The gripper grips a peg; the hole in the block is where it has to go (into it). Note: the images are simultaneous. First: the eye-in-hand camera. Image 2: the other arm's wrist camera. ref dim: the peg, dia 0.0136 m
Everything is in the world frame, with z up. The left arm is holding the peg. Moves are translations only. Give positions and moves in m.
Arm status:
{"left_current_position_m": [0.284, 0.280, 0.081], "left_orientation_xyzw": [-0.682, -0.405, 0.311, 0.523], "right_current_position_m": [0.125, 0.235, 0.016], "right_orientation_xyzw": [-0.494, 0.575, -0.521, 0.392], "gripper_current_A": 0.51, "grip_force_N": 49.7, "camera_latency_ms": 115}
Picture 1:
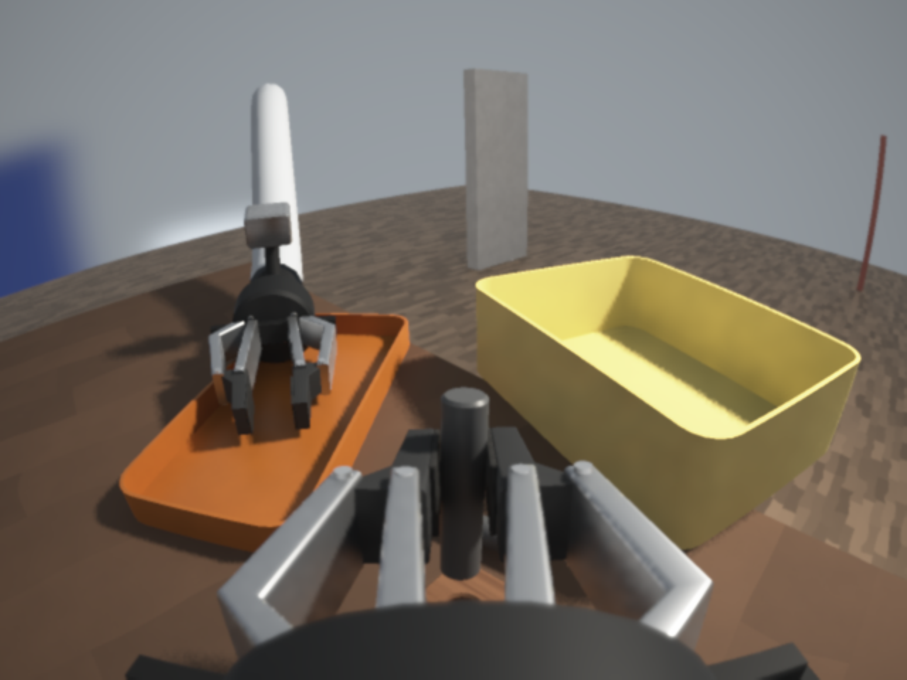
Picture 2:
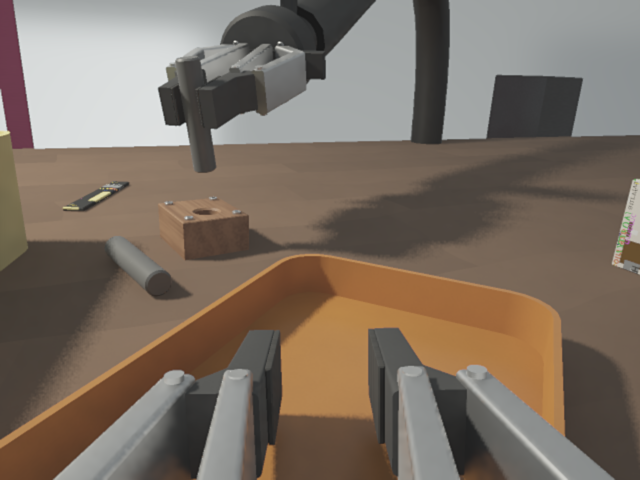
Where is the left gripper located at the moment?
[0.284, 0.280, 0.081]
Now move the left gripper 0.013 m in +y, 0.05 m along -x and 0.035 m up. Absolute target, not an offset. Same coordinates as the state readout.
[0.234, 0.293, 0.116]
